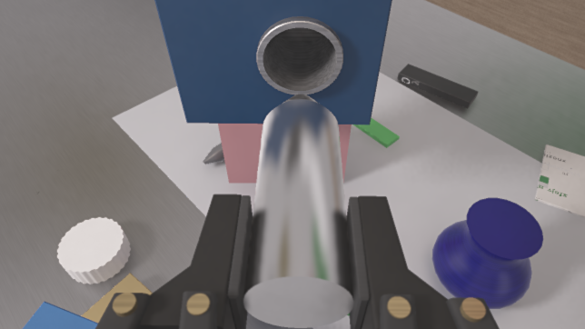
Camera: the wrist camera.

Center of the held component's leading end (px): (300, 103)
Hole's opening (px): (299, 61)
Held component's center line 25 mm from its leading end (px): (300, 150)
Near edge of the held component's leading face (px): (301, 93)
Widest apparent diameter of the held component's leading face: 24 px
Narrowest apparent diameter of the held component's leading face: 19 px
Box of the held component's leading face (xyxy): [289, 94, 312, 112]
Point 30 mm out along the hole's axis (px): (299, 108)
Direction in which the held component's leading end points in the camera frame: [0.01, -0.71, 0.70]
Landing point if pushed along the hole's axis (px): (301, 57)
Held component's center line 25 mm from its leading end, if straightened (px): (300, 153)
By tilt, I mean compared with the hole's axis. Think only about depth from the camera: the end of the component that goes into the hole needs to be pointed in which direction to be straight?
Toward the camera
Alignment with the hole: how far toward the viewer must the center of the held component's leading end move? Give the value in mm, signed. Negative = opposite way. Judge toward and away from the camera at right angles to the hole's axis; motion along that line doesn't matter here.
-1.9
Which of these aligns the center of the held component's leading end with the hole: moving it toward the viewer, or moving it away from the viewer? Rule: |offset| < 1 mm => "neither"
Away
